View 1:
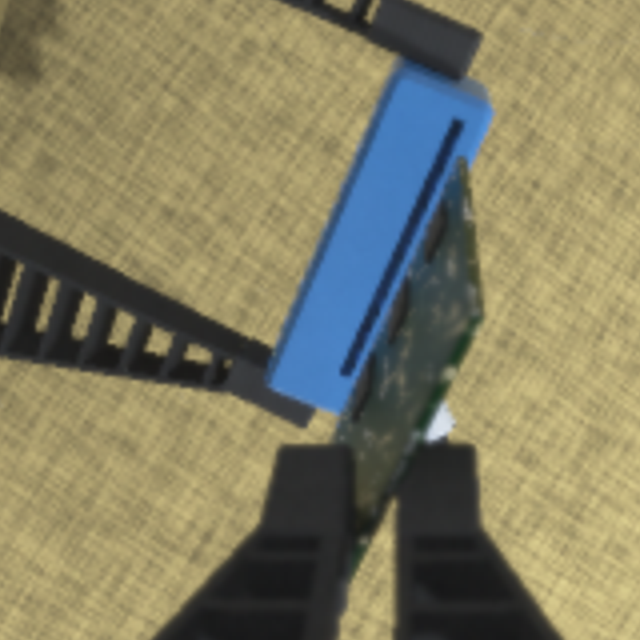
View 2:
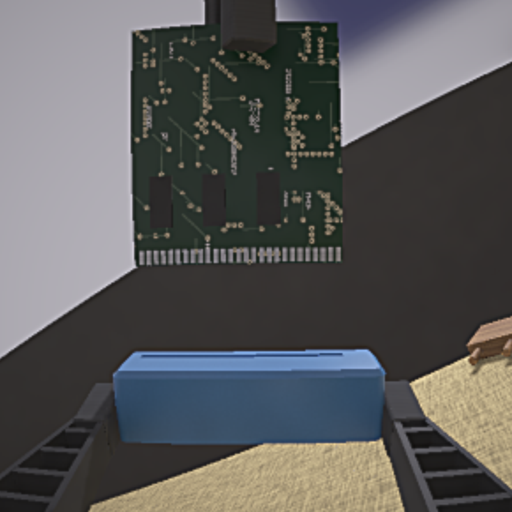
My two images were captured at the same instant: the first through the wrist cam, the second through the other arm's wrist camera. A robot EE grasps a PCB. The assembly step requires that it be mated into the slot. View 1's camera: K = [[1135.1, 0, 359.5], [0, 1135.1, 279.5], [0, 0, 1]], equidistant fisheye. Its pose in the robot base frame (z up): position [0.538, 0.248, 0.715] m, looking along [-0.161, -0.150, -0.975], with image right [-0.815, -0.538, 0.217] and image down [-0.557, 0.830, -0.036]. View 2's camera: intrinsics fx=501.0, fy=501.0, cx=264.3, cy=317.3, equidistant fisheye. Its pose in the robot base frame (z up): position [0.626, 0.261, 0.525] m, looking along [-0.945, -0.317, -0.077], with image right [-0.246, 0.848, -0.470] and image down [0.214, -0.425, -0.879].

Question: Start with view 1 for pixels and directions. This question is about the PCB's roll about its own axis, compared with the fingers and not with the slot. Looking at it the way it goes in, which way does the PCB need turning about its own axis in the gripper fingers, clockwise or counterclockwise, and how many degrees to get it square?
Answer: 24.3° counterclockwise

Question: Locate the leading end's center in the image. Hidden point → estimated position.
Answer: (396, 303)

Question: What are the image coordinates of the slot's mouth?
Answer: (399, 253)

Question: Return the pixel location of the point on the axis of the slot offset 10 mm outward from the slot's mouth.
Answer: (398, 272)

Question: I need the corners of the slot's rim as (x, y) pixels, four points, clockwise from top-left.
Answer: (453, 117), (465, 122), (350, 378), (338, 374)

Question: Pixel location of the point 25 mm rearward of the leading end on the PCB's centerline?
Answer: (390, 367)

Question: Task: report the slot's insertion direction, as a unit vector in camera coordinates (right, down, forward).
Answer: [0.06, -0.36, 0.93]

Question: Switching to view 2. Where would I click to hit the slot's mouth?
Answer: (240, 355)

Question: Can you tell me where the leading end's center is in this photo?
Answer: (237, 263)

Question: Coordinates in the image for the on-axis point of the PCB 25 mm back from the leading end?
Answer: (235, 168)

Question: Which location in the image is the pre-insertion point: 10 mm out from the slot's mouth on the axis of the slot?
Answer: (239, 320)

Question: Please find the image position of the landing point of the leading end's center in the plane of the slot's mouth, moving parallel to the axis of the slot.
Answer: (239, 355)

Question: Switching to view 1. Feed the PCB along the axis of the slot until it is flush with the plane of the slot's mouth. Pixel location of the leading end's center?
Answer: (400, 252)
